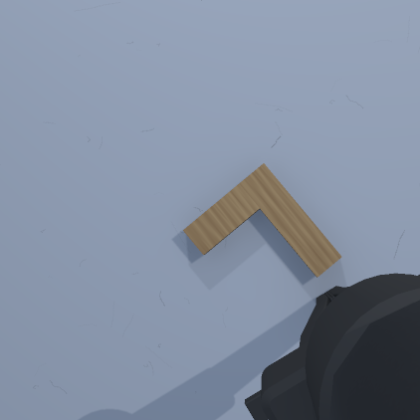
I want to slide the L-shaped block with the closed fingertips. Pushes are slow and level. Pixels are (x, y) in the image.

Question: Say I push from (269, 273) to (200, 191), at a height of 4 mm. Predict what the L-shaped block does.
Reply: It slides, and turns clockwise by about 25° (seen from above).
